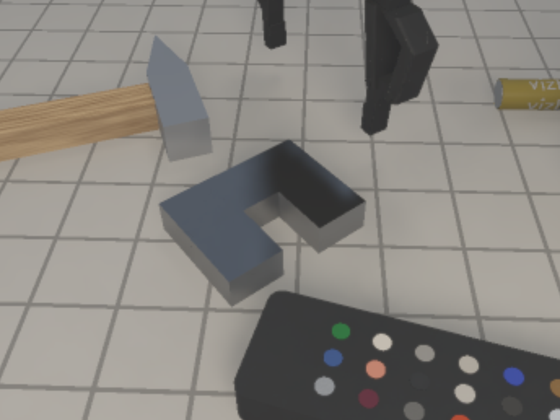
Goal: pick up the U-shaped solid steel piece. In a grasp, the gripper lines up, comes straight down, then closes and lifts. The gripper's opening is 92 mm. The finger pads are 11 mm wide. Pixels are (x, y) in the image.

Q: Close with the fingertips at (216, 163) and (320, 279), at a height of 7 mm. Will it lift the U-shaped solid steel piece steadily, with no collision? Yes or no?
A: Yes
